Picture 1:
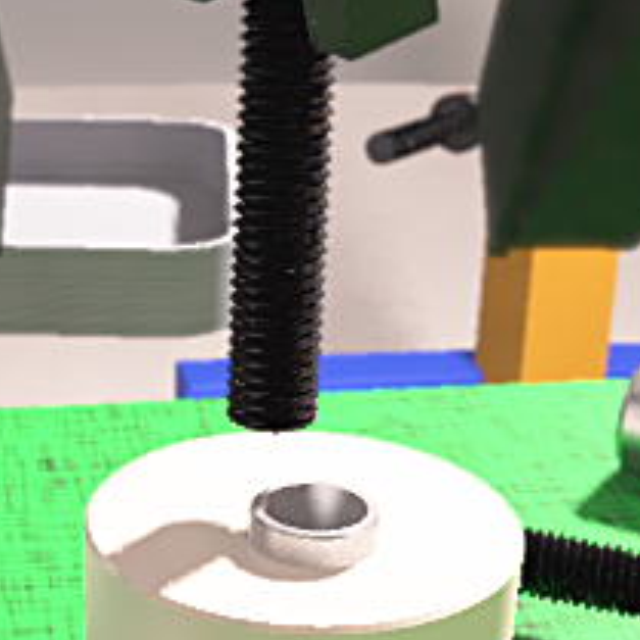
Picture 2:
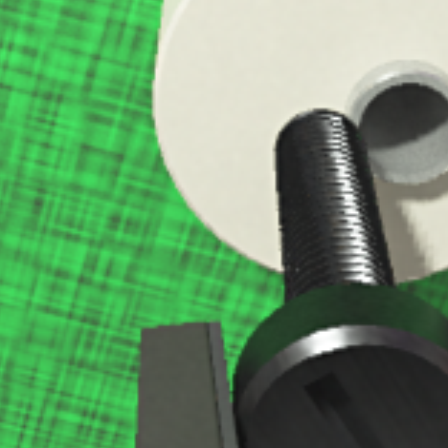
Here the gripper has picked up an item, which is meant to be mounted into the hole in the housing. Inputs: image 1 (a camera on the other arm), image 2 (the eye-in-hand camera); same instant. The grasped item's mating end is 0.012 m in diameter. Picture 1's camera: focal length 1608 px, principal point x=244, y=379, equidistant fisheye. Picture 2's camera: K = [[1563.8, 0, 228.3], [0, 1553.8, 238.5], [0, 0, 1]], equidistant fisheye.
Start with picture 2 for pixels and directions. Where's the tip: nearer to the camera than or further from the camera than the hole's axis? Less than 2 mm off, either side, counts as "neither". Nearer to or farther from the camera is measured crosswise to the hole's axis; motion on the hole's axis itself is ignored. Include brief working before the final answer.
Picture 2: tip at x=319, y=149, hole at x=408, y=129
Picture 1: tip at x=271, y=417, hole at x=315, y=506
Let g be the gap along the axis, d the offset away from picture 2's camera, and s the offset to the right in picture 2
s ≈ -11.8 mm
In picture 2 it looks -0.6 mm out along the axis: 0.4 g + 0.91 d + 0.07 s = -0.6
In picture 1 it looks 11.1 mm out along the axis: 0.9 g - 0.31 d - 0.31 s = 11.1
Solving: g = 7.3 mm, d = -2.9 mm
Answer: nearer
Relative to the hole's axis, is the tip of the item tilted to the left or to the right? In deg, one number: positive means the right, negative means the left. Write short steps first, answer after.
Tip at x=319, y=149
50 mm back along its center line: x=348, y=352
If it were straight, that would be at x=348, y=352
The difference has a component of 0.0 px to the left
At about 10.22 px/mm, that's 0.0 / 10.22 = 0.0 mm
Its rear end leans asin(0.0 / 50) = 0° that way
Answer: 0
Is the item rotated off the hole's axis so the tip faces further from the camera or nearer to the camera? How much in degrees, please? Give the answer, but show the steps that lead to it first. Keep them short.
If it were straight, the item would be seen about 24° from end-on
It's seen about 24° from end-on
Its rear end leans 24 - 24 = 0°
Answer: 0 degrees
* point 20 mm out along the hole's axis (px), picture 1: x=324, y=355
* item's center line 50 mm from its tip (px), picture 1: x=288, y=26
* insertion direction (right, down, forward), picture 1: [-0.04, 0.93, 0.37]
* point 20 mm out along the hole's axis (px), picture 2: x=426, y=193
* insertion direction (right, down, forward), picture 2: [0.00, -0.45, 0.89]
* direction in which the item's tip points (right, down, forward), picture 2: [0.00, -0.45, 0.89]
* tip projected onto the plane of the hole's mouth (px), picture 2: x=316, y=127
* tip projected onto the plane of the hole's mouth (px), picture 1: x=269, y=468
